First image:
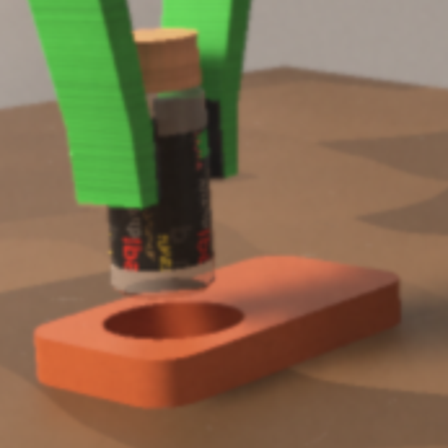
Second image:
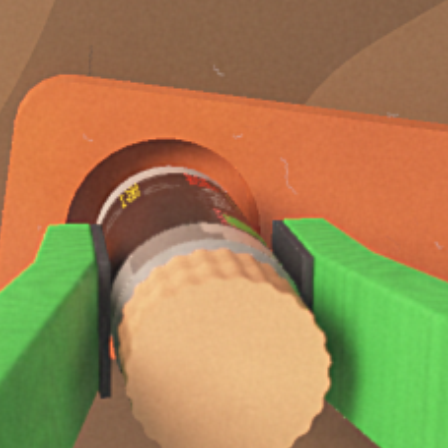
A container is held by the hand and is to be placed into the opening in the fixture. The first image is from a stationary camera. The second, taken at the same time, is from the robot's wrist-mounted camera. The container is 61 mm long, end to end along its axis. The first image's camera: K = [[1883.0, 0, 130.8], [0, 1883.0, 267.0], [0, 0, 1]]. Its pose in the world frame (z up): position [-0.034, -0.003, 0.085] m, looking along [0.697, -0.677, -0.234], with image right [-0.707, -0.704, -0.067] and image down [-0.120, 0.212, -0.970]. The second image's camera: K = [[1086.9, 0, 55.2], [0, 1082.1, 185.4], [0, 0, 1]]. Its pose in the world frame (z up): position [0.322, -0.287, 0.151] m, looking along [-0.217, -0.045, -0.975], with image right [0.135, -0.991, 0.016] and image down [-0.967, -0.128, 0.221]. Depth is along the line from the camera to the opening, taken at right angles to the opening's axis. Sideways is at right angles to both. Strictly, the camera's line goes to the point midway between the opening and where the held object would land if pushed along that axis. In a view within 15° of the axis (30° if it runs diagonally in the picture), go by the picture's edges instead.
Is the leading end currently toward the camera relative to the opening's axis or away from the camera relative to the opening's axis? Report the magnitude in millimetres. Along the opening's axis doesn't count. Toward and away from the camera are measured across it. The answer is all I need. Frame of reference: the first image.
away, 1.1 mm

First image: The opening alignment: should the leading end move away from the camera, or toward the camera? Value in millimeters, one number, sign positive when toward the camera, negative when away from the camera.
1.1

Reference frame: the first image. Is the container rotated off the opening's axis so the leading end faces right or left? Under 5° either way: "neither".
neither

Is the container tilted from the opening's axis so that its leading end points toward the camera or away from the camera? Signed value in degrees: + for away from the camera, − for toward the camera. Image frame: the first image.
0.1
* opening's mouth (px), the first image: [173, 319]
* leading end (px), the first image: [164, 288]
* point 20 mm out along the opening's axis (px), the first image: [168, 239]
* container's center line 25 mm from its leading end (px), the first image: [157, 187]
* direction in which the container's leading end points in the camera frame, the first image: [0.07, 0.97, 0.24]
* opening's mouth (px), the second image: [162, 234]
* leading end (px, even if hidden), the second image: [167, 235]
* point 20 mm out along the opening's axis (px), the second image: [176, 267]
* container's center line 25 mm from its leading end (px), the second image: [186, 279]
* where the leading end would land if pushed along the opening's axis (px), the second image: [162, 223]
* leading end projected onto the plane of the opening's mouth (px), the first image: [166, 319]
